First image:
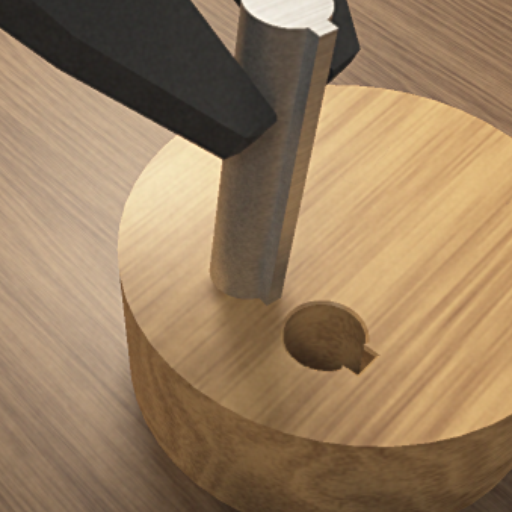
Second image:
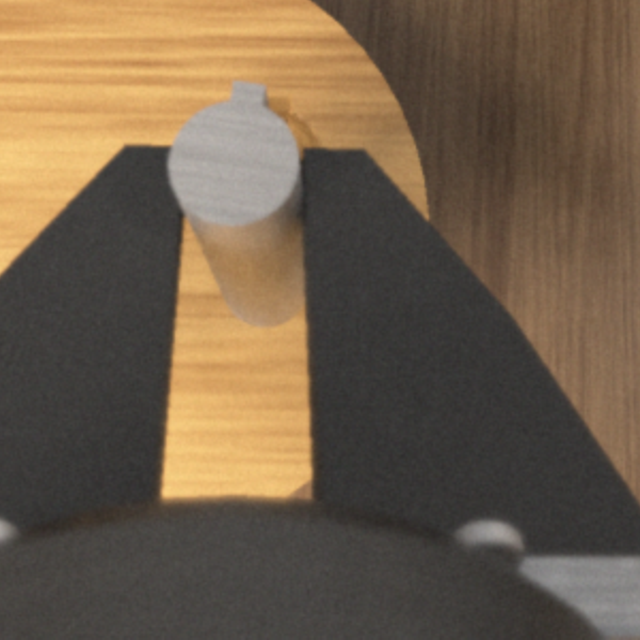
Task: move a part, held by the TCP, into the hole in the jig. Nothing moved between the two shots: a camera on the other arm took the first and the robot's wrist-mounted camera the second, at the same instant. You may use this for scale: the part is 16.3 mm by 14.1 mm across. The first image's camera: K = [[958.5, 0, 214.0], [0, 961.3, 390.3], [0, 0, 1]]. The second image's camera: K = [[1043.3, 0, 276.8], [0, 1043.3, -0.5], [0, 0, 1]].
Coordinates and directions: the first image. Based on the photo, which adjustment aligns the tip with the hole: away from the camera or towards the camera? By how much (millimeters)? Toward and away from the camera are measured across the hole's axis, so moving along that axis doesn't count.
Towards, 12.9 mm

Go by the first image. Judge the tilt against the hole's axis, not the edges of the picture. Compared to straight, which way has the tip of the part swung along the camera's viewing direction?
Toward the camera

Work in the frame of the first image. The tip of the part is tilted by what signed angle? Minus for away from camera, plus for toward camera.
+3°

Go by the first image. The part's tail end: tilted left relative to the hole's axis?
No

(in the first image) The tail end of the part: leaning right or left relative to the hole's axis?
Right

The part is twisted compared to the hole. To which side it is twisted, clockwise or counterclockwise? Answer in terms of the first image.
Clockwise

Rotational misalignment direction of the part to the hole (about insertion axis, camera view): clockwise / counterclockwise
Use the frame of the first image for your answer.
clockwise
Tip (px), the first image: (244, 272)
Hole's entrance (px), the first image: (324, 335)
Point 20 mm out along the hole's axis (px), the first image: (336, 266)
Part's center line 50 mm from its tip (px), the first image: (278, 56)
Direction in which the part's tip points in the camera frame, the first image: [-0.09, 0.59, 0.81]
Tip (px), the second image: (265, 282)
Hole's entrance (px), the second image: (272, 153)
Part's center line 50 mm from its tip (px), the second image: (240, 188)
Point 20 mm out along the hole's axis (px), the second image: (276, 114)
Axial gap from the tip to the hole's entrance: 0.8 mm
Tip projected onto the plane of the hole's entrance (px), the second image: (265, 282)
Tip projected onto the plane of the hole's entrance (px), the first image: (244, 275)

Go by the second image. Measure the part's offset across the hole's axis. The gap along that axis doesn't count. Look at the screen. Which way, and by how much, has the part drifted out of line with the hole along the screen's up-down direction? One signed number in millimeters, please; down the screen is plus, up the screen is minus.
+21.3 mm

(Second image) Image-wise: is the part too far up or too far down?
Too far down

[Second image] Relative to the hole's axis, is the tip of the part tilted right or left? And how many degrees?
Right, 5°

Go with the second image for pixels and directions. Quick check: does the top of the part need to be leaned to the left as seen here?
No.
